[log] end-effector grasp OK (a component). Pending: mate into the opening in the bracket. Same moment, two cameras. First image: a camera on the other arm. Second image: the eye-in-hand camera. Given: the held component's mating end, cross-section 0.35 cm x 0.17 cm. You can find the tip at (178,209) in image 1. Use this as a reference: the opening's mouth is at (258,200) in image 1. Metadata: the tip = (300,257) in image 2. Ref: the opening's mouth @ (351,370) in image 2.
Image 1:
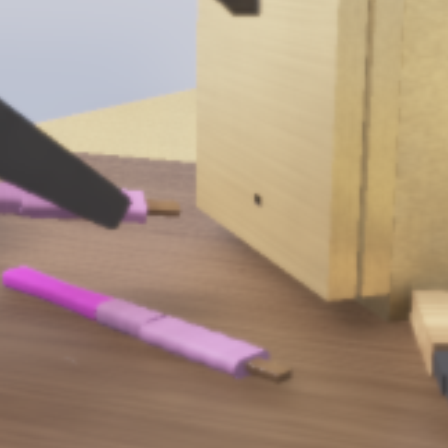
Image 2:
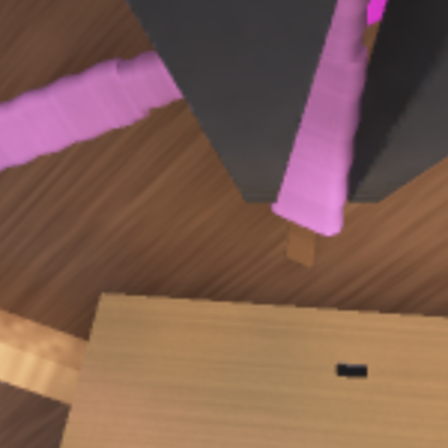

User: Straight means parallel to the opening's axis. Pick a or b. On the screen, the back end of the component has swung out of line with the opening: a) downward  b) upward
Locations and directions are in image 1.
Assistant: b
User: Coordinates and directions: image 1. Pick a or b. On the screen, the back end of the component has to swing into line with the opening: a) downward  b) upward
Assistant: a
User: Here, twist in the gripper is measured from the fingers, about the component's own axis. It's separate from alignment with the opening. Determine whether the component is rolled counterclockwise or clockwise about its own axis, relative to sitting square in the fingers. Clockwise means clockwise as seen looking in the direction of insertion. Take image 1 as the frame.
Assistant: clockwise
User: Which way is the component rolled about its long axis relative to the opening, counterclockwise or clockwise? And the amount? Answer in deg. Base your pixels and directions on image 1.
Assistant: Can't tell exactly from this view: somewhere between 48° clockwise and 12° clockwise. A closer look or another angle would help.
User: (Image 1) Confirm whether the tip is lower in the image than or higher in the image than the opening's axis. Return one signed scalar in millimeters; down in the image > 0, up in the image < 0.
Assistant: 1
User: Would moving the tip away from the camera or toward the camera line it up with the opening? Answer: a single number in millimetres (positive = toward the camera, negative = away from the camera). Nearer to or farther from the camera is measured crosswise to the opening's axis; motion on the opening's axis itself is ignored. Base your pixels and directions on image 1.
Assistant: -8
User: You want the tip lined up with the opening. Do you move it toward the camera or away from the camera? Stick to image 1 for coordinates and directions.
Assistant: away
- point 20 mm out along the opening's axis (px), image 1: (171,206)
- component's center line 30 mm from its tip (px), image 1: (31,200)
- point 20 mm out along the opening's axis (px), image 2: (363,259)
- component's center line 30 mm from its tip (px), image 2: (326,60)
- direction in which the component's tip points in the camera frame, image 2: [-0.01, 0.55, 0.83]
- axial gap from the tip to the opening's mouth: 21 mm
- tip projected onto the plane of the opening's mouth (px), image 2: (295,373)
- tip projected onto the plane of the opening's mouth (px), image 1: (271,202)
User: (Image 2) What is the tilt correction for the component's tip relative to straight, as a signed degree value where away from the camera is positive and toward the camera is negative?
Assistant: -7°
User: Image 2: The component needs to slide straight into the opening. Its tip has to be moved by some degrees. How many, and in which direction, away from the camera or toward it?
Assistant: 7 degrees, toward the camera.
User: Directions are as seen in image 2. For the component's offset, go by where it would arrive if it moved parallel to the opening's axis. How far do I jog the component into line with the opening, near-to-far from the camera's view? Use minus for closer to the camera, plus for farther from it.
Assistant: +1 mm
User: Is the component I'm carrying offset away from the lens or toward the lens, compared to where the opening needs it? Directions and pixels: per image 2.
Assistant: It's offset toward the lens.
